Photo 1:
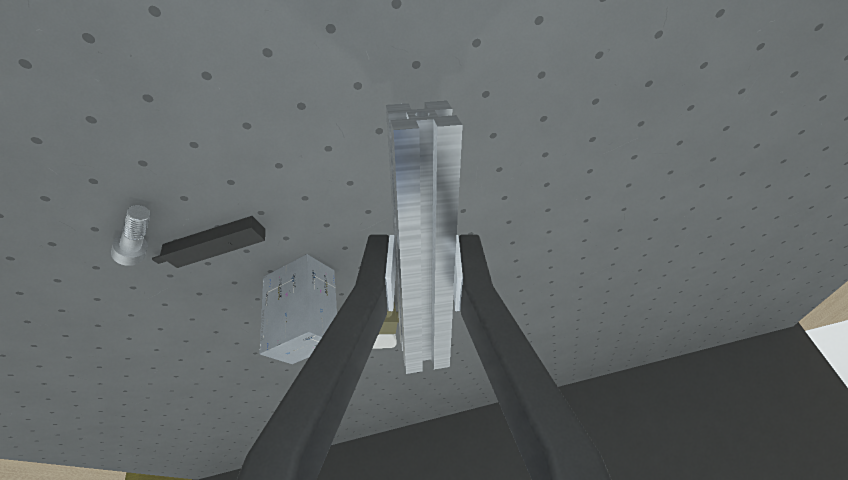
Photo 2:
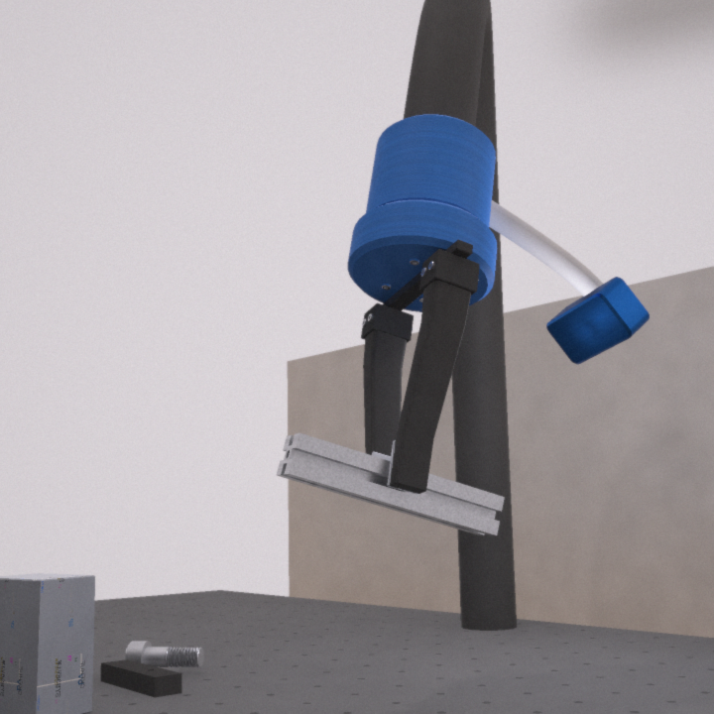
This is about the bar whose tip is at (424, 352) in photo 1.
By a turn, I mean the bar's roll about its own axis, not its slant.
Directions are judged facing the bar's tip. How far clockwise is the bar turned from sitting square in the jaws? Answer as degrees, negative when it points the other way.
10.4
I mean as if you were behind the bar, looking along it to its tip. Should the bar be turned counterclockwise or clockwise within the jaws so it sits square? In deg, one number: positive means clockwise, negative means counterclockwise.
10.4
